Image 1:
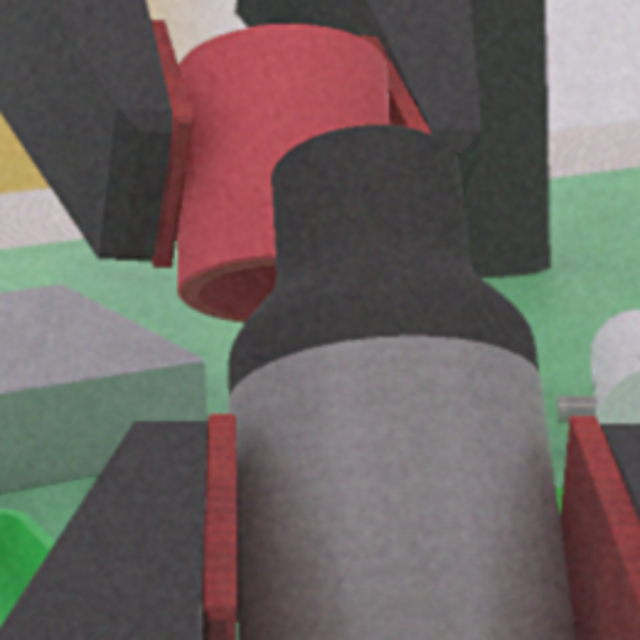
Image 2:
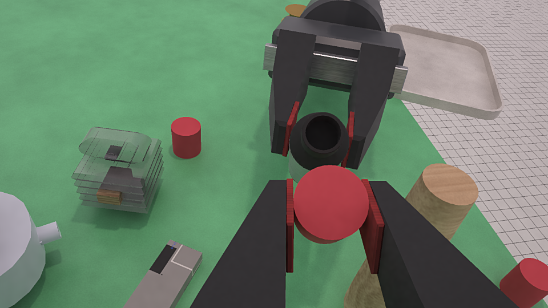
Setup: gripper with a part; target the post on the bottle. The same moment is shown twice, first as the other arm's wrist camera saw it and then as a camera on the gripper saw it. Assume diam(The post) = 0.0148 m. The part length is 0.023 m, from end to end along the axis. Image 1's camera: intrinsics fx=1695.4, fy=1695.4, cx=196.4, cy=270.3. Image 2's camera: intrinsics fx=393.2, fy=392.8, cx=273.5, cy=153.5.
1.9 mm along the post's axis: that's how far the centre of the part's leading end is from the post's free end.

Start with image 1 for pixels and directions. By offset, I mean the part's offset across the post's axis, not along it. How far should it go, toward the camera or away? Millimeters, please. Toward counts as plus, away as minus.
+26.0 mm
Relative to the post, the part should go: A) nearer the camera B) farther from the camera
A
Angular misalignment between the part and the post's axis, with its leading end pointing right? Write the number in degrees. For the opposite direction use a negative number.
-2
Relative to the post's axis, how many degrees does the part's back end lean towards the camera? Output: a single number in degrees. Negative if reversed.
7
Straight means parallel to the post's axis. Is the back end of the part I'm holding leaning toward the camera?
Yes.
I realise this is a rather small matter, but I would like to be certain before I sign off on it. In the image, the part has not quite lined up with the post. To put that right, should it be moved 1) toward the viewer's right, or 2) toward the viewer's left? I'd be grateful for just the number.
1
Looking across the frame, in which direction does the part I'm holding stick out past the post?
To the left.
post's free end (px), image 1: (364, 170)
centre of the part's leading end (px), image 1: (287, 293)
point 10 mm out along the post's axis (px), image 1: (355, 63)
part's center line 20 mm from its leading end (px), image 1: (282, 98)
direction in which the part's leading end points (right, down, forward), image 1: [0.01, 0.94, -0.33]
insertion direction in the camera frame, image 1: [0.03, 0.90, -0.44]
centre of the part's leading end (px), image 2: (323, 212)
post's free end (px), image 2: (323, 132)
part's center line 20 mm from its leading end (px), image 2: (329, 203)
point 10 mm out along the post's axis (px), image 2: (326, 126)
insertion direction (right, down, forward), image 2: [0.03, 0.15, 0.99]
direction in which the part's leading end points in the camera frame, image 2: [0.03, 0.27, 0.96]
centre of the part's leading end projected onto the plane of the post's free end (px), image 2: (323, 212)
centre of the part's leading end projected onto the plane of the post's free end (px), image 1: (288, 312)
